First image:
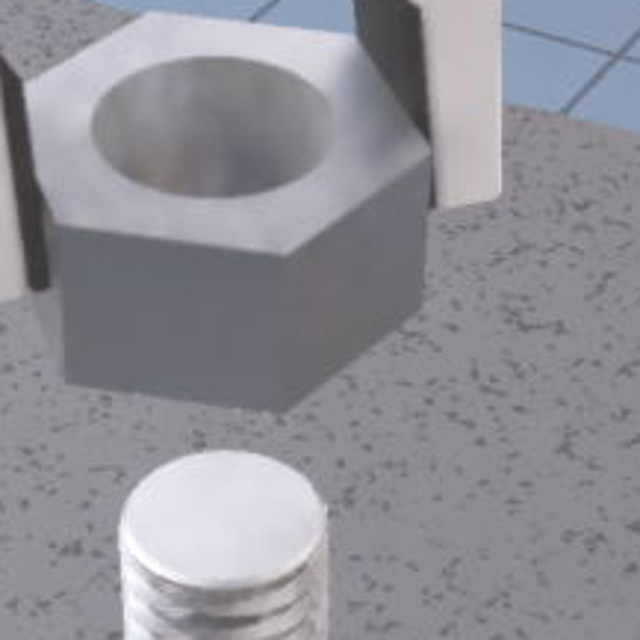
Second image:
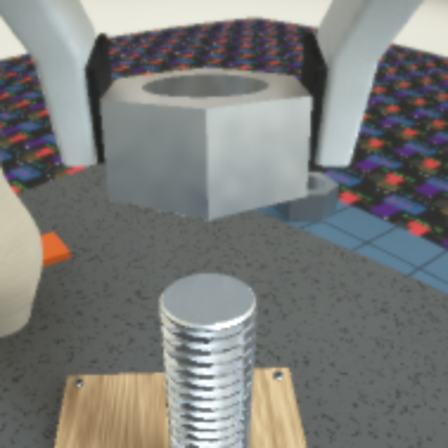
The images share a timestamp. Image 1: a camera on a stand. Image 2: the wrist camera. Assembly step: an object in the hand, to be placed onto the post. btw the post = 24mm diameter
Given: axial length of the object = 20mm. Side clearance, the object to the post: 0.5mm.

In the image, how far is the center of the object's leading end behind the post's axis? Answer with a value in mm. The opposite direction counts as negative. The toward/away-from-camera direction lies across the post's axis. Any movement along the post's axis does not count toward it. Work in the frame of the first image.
0.8
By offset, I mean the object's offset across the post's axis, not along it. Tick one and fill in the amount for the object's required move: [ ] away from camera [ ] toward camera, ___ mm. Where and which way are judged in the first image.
Toward camera, 0.8 mm
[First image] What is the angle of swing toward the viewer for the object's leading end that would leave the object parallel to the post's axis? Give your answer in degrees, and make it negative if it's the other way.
3
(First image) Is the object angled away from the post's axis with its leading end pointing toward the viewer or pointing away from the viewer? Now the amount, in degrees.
Away, 3°
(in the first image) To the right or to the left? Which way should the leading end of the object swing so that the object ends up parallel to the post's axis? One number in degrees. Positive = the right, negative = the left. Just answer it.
1
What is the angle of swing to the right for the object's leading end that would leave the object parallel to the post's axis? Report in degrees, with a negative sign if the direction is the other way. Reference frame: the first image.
1
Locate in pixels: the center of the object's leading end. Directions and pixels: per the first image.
(213, 283)
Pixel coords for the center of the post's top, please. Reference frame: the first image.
(223, 513)
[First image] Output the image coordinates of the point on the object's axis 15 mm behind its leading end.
(214, 167)
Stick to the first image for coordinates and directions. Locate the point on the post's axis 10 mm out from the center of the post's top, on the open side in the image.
(221, 443)
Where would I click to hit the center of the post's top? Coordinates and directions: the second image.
(208, 297)
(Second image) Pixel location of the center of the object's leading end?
(207, 179)
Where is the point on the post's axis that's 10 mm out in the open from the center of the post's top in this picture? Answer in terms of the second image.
(207, 262)
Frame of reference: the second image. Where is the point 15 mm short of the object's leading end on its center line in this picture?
(206, 110)
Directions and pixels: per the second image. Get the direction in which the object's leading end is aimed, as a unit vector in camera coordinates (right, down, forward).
[0.02, 0.83, 0.56]
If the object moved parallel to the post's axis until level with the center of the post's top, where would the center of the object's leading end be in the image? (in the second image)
(208, 299)
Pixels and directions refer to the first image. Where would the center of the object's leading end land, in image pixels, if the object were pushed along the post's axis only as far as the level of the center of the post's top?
(220, 508)
